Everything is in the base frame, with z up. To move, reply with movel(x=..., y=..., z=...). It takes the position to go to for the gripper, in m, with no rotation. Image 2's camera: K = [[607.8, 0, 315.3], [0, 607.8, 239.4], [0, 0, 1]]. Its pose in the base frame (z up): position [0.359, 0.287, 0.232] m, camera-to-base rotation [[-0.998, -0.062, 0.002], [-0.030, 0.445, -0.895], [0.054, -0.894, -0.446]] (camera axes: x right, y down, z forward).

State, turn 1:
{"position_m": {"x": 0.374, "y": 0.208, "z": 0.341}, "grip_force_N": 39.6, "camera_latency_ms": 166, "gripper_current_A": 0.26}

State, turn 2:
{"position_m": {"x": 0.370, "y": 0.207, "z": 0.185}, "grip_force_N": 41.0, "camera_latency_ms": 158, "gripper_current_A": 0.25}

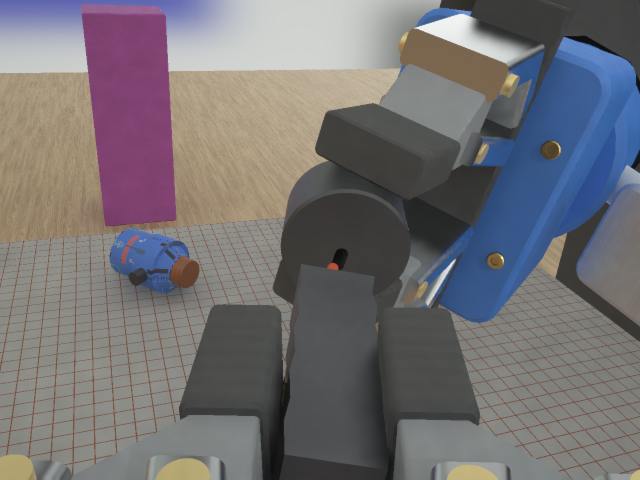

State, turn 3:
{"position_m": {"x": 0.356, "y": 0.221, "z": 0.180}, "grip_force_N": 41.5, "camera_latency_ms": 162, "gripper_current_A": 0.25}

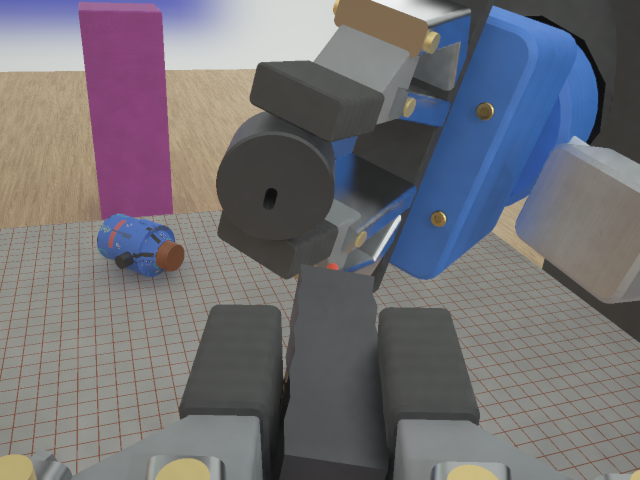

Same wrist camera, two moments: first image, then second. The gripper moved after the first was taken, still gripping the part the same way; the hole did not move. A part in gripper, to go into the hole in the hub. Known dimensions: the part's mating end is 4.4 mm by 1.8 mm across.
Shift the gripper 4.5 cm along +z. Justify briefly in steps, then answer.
Now at {"x": 0.356, "y": 0.221, "z": 0.180}
Move by {"x": 0.000, "y": 0.000, "z": 0.045}
x: 0.356 + 0.000 = 0.356
y: 0.221 + 0.000 = 0.221
z: 0.180 + 0.045 = 0.225
Answer: movel(x=0.356, y=0.221, z=0.225)
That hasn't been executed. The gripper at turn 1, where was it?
{"x": 0.374, "y": 0.208, "z": 0.341}
